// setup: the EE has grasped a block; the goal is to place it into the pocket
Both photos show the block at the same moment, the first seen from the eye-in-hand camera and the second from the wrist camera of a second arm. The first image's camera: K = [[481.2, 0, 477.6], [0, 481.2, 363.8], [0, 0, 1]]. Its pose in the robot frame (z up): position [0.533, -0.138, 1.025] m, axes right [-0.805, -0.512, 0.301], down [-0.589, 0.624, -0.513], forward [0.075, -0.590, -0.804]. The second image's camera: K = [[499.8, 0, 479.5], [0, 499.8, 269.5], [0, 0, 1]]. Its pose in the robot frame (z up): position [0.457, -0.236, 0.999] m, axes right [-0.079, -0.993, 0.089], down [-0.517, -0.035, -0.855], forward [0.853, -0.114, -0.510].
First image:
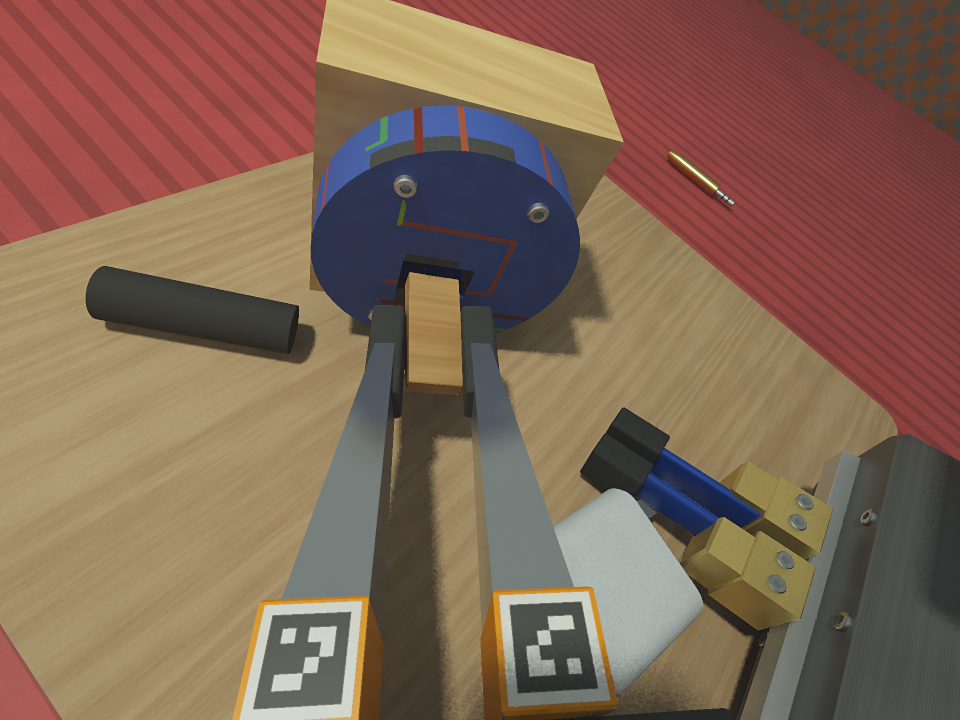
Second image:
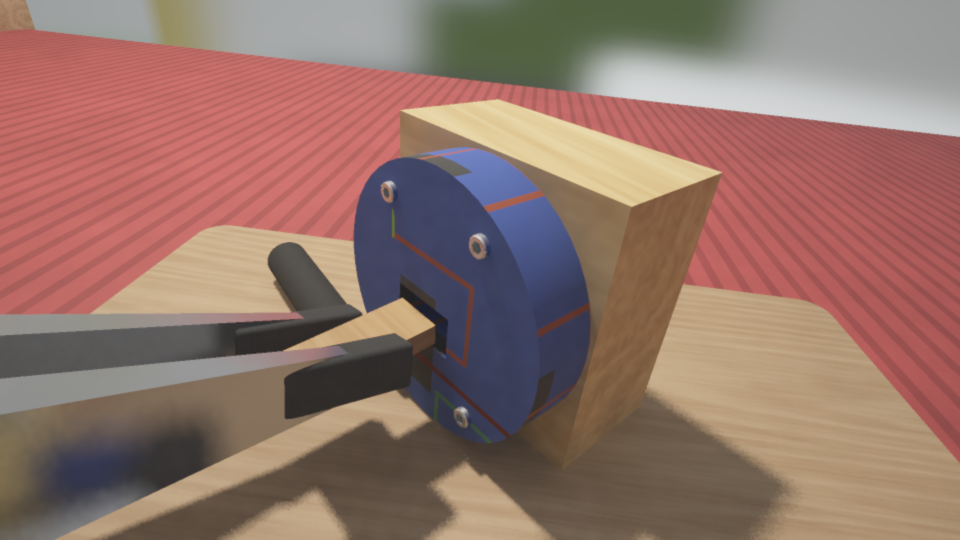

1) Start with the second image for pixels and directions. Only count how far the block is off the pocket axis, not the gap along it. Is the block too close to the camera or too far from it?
Too far
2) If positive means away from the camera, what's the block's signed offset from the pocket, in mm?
+1 mm
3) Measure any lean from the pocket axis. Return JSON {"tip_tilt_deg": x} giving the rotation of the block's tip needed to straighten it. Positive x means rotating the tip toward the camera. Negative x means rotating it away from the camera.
{"tip_tilt_deg": -3}
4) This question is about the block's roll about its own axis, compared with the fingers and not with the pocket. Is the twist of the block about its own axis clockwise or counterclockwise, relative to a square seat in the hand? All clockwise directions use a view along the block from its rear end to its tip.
Clockwise
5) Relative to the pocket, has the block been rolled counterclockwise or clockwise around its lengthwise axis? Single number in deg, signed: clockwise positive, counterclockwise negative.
1
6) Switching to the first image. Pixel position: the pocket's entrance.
(434, 280)
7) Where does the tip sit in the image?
(431, 281)
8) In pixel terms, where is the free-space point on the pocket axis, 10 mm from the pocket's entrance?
(436, 305)
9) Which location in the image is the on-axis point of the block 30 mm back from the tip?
(433, 366)
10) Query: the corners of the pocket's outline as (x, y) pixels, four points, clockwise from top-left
(403, 260), (474, 271), (463, 297), (396, 288)
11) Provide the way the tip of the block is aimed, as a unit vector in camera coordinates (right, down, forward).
[-0.06, -0.88, 0.46]
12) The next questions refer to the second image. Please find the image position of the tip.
(419, 319)
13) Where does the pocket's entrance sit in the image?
(422, 319)
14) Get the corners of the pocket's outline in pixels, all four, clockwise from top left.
(399, 282), (448, 320), (445, 358), (399, 318)
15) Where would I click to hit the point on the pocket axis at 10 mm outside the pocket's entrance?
(392, 332)
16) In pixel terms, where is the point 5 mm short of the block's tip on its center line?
(404, 326)
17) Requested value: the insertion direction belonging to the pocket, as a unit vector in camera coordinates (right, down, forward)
[0.74, -0.29, 0.61]
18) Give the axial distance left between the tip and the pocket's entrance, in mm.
0 mm
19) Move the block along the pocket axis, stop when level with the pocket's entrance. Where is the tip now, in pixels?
(420, 319)
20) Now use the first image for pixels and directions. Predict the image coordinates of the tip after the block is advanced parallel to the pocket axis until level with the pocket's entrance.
(431, 280)
